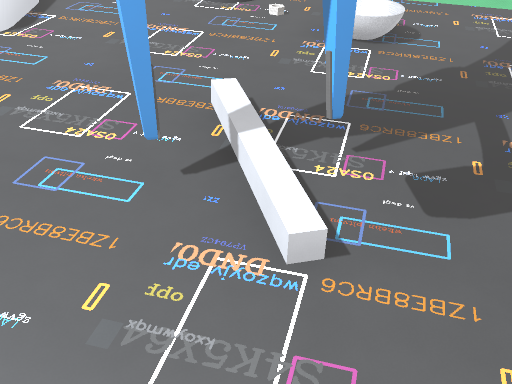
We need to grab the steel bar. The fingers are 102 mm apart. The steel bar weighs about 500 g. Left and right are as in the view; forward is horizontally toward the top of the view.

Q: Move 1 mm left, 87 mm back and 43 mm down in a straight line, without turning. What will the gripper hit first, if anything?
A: The table
